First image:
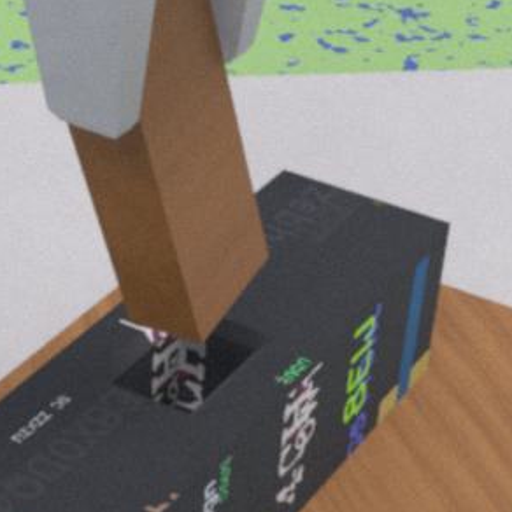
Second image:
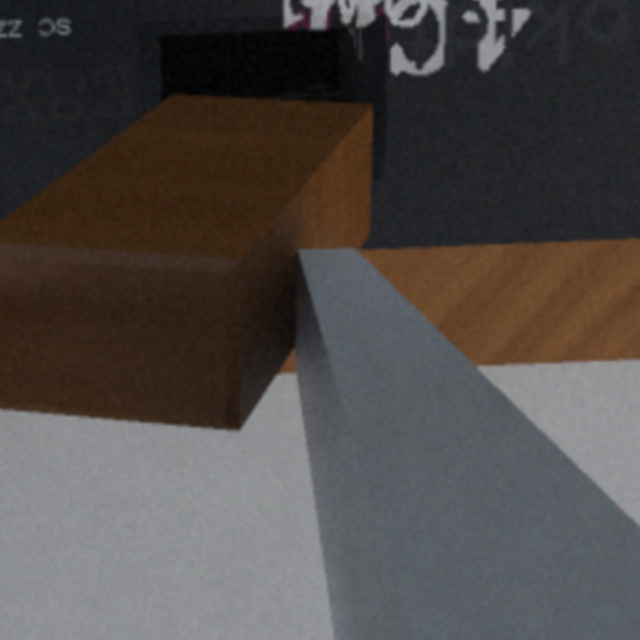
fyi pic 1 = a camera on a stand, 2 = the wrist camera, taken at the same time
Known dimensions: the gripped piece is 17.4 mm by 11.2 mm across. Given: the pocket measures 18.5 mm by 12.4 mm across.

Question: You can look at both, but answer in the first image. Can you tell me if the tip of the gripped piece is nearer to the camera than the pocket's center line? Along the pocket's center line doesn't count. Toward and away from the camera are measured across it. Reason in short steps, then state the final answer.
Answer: The first image: tip at (201, 293), pocket at (185, 356)
The second image: tip at (272, 162), pocket at (263, 102)
Let g be the gap along the axis, d the offset away from the first image's camera, and s the offset to the right in the first image
s ≈ 1.6 mm
In the first image it looks 8.4 mm out along the axis: 0.82 g + 0.57 d = 8.4
In the second image it looks -0.3 mm across the axis (right is positive): 0.94 d + 0.33 s = -0.3
Solving: g = 10.9 mm, d = -0.9 mm
Answer: Yes
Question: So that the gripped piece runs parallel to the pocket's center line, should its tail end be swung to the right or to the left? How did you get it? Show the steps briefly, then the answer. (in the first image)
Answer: Tip at (201, 293)
30 mm back along its center line: (151, 113)
If it were straight, that would be at (213, 86)
The difference has a component of 59.9 px to the left
At about 8.28 px/mm, that's 59.9 / 8.28 = 7.2 mm
Its tail end leans asin(7.2 / 30) = 14° that way, so its tip points to the right
Answer: Right
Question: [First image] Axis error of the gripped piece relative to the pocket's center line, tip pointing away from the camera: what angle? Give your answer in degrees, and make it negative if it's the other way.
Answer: +10
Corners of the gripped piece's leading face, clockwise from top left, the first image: (200, 247), (262, 262), (201, 342), (138, 324)
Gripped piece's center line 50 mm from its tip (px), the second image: (107, 335)
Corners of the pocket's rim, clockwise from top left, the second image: (159, 40), (366, 32), (365, 162), (164, 170)
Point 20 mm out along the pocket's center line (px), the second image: (279, 179)
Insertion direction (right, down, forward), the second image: [-0.01, -0.39, 0.92]
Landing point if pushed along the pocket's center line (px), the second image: (264, 121)
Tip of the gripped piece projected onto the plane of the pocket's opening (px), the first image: (196, 360)
